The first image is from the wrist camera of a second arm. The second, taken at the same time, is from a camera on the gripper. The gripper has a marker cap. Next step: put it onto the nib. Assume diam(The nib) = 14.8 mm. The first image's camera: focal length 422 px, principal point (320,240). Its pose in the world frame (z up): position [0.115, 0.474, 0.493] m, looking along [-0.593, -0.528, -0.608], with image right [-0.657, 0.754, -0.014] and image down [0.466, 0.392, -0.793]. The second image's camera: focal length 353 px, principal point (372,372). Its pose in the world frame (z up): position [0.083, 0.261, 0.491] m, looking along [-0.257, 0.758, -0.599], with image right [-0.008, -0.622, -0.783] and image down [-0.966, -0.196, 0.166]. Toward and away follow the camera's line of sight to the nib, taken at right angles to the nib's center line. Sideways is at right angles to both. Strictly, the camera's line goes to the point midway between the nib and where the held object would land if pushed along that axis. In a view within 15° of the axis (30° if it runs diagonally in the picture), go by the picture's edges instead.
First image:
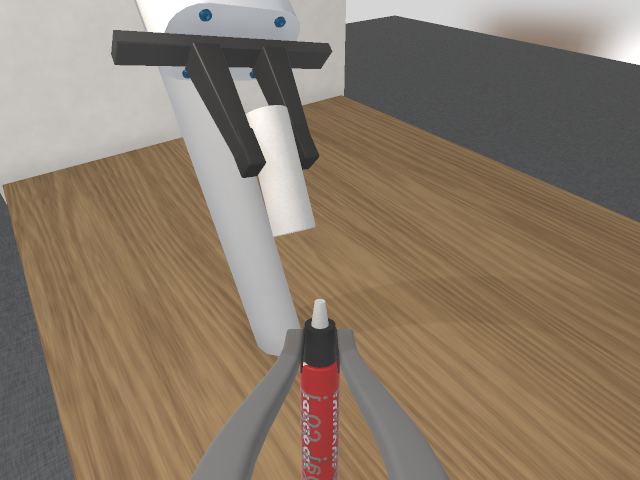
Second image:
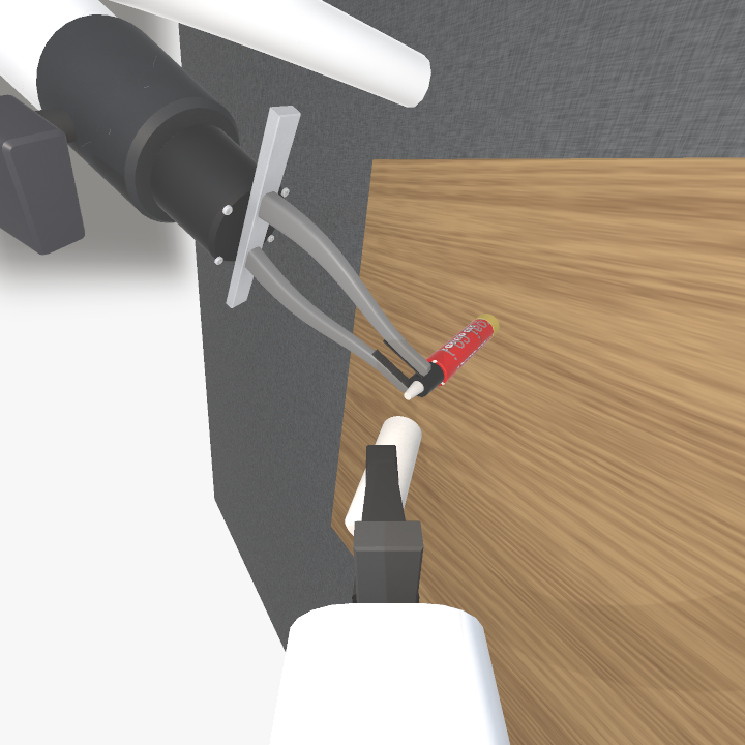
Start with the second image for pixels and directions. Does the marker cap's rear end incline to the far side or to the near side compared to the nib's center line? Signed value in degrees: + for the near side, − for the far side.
13
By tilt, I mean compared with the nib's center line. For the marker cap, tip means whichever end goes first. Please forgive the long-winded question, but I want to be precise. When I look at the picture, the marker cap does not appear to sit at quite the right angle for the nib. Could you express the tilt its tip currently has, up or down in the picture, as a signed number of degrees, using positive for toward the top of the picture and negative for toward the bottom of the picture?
+17°
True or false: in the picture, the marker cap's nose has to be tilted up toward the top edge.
False
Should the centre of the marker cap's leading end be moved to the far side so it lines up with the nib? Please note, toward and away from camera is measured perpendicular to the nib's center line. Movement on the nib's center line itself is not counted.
Yes
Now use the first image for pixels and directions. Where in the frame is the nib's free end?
(319,301)
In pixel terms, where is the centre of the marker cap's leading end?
(294,232)
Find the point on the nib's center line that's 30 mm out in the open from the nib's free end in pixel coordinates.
(319,233)
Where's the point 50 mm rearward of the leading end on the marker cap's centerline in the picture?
(266,116)
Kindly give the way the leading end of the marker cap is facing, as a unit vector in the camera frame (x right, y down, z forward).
[0.24, 0.97, 0.03]
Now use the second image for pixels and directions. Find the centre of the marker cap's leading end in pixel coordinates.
(401,431)
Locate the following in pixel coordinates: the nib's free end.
(407,396)
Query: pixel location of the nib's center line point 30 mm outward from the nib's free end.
(373,426)
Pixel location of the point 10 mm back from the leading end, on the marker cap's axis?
(397,446)
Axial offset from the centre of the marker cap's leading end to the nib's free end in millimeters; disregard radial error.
27.1 mm
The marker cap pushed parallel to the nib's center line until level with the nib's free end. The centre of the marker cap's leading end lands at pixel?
(431,402)
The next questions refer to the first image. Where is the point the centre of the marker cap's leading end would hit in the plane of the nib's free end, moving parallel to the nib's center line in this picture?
(295,290)
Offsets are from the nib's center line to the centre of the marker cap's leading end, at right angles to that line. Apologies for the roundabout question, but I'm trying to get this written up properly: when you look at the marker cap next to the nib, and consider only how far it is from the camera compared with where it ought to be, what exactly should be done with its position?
Move it closer to the camera
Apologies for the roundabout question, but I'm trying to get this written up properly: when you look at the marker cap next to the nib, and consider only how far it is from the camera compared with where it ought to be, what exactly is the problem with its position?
It's too far from the camera
